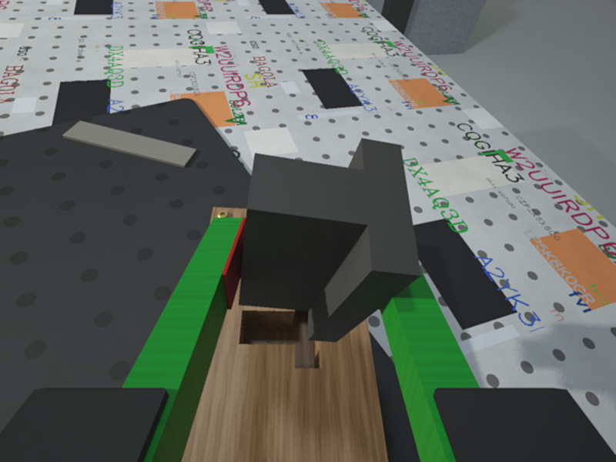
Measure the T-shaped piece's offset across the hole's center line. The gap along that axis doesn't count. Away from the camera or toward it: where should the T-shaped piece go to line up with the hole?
Away from it
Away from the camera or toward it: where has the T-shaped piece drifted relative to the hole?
Toward it
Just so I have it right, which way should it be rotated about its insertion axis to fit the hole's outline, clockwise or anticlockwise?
Anticlockwise
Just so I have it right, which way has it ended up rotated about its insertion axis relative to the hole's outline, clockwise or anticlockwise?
Clockwise
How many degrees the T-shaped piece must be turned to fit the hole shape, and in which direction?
1.8° counterclockwise
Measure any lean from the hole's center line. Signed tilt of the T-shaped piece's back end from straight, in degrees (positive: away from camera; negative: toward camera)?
-8.1°
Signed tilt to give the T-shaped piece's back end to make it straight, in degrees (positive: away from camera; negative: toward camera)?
+8.1°
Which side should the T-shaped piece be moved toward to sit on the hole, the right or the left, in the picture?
left
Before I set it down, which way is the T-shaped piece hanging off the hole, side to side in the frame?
Right
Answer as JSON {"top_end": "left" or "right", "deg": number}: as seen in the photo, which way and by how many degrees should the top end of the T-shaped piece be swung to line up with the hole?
{"top_end": "left", "deg": 6.0}
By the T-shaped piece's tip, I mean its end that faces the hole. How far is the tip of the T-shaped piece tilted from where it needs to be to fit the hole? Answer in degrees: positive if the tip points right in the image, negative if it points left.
-6.0°
